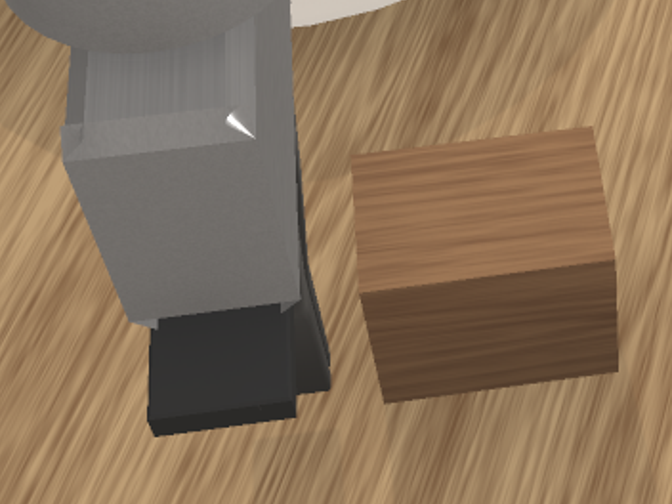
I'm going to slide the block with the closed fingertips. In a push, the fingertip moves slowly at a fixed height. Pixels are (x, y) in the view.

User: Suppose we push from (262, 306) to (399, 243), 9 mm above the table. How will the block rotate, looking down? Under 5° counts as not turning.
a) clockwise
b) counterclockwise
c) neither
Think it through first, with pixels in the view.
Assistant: In the view, it goes mostly right.
The center of mass is at (487, 266). Projected to the push's height, it's at (491, 295).
The push's line passes above the center of mass.
Pushing right, above the center of mass, turns it clockwise.
Answer: a
